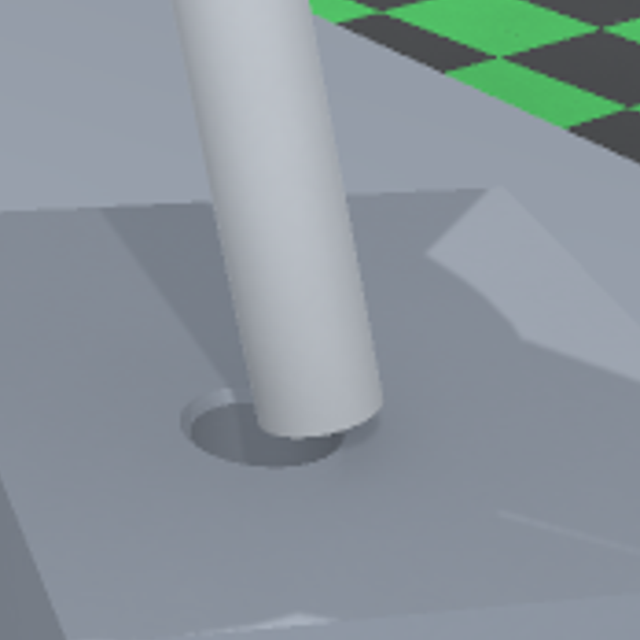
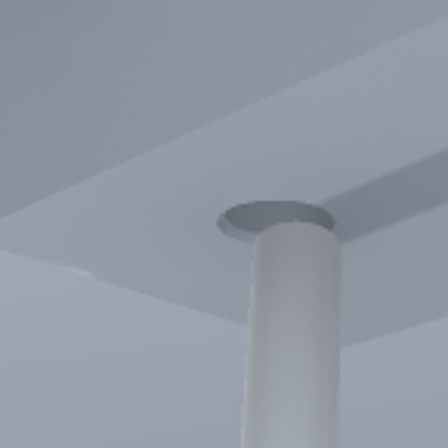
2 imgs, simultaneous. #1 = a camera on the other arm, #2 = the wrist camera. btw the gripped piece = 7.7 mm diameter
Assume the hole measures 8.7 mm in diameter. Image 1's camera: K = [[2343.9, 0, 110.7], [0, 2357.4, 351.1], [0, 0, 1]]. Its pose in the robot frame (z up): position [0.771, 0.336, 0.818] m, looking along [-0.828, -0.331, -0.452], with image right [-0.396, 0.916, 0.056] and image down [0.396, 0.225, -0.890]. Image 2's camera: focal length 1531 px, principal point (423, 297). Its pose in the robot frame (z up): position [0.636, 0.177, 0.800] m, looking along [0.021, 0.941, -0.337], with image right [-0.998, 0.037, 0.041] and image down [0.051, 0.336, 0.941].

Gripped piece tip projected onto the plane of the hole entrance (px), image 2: (297, 236)
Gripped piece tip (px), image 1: (320, 409)
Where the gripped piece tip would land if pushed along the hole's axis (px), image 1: (318, 427)
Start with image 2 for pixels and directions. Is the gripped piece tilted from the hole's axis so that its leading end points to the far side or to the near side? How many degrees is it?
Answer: Far side, 16 degrees
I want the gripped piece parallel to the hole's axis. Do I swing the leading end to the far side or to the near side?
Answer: Near side
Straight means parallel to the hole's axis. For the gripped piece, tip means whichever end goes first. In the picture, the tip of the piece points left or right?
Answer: right
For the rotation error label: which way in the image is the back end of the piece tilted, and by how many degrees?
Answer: Left, 3°
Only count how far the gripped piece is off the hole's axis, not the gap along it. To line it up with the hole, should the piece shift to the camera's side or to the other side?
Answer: the camera's side
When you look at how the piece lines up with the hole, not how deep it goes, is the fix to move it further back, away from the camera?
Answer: No
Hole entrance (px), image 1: (261, 425)
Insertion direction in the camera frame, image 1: [-0.06, 0.89, 0.45]
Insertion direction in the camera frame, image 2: [-0.04, -0.94, 0.34]
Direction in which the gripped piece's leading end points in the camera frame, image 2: [-0.01, -0.81, 0.59]
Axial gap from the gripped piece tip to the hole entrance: 0.0012 m
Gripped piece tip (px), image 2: (297, 249)
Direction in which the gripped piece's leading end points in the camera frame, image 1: [0.21, 0.91, 0.35]
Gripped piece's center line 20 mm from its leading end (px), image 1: (258, 95)
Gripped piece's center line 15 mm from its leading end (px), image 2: (291, 394)
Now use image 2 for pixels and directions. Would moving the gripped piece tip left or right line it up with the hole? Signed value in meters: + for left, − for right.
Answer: 0.0019
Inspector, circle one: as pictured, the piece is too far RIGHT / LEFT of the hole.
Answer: Right
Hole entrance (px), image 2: (276, 223)
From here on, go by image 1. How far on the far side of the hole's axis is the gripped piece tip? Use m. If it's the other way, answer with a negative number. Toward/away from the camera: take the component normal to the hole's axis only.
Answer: 0.0005
